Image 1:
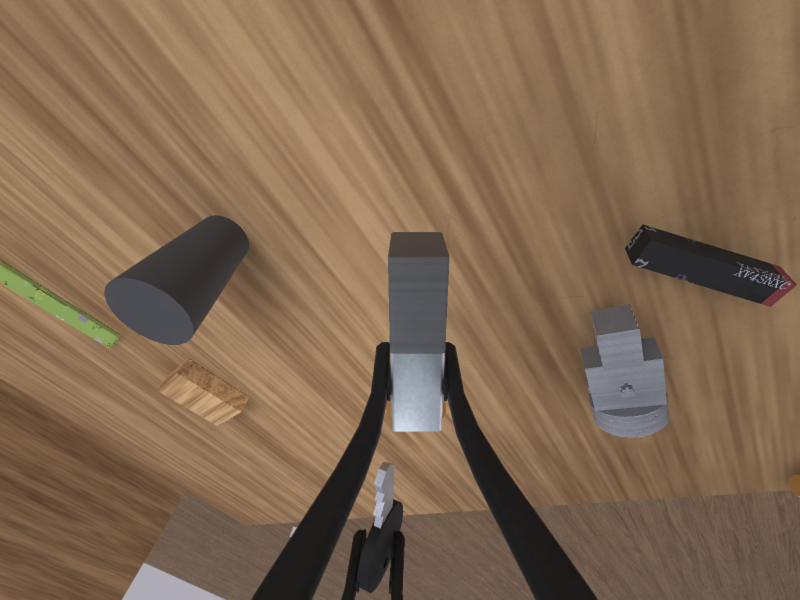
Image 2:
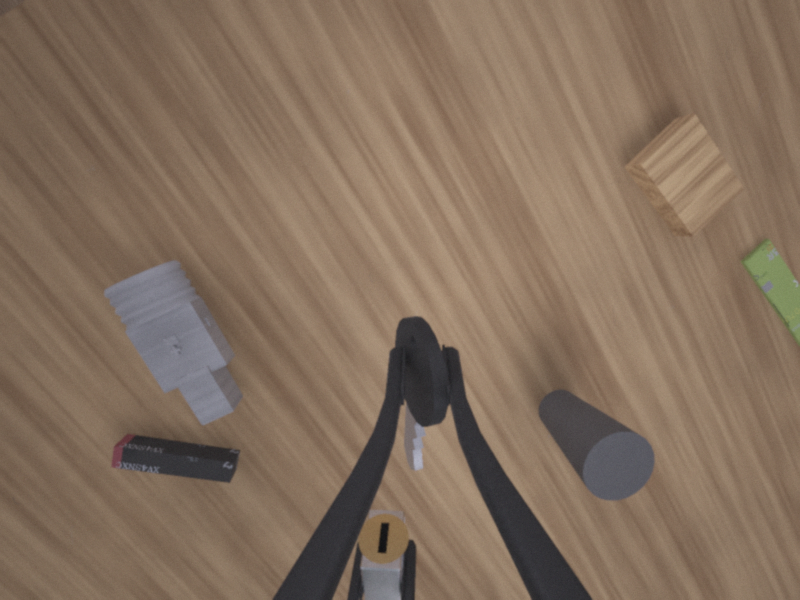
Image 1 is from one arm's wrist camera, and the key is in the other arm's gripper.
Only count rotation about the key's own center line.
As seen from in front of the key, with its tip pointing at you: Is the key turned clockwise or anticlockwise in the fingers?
Clockwise
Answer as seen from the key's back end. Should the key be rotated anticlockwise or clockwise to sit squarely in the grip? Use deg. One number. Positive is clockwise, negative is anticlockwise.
+21
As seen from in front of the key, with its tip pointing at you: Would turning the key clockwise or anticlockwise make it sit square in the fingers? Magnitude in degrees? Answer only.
Anticlockwise, 21°
